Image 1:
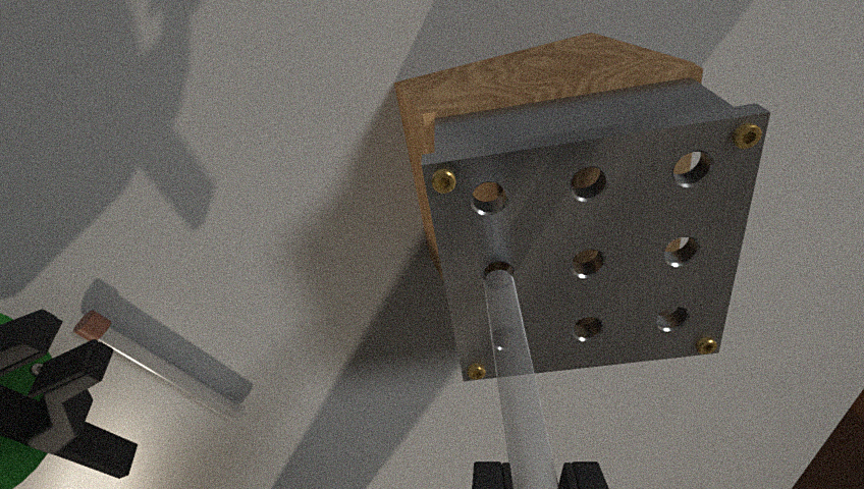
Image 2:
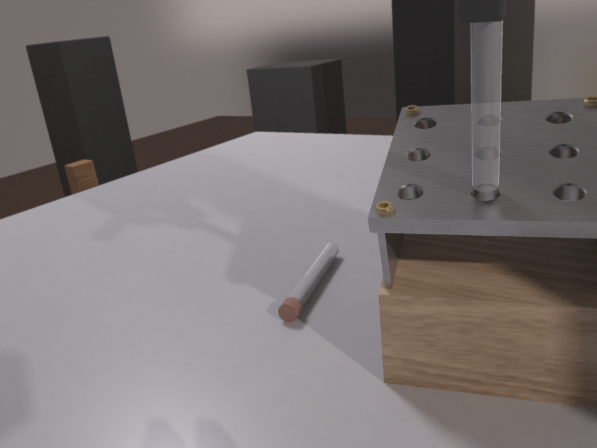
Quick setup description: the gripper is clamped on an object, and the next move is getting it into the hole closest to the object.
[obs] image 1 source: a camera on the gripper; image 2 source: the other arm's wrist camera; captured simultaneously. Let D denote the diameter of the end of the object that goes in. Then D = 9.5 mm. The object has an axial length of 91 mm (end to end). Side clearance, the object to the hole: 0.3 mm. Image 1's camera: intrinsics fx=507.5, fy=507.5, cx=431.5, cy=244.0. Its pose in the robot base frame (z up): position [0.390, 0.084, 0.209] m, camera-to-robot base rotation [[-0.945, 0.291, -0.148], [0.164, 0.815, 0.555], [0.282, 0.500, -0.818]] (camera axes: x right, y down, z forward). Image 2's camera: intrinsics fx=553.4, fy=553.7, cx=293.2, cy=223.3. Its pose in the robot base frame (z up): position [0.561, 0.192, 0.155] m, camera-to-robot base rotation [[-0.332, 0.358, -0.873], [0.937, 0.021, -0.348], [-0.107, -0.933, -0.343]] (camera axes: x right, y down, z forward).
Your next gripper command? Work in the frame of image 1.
It's lined up and straight, so guide it straight in.
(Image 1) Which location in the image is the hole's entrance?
x=498, y=275
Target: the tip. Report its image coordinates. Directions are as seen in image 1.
x=498, y=280
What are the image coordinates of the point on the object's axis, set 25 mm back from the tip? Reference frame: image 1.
x=508, y=336
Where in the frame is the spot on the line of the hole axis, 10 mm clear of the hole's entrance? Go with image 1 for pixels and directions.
x=501, y=295
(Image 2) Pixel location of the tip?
x=485, y=186
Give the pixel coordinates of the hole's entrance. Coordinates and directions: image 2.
x=485, y=191
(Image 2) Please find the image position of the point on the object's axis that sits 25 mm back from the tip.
x=485, y=126
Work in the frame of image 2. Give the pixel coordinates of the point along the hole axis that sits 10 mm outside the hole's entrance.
x=485, y=169
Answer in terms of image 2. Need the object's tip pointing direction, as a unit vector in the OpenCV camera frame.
[0.20, 0.79, 0.58]
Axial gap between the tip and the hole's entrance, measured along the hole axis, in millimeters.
3 mm
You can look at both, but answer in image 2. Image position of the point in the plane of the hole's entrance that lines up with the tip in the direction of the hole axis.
x=485, y=192
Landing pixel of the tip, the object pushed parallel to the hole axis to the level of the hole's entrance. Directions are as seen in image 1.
x=497, y=275
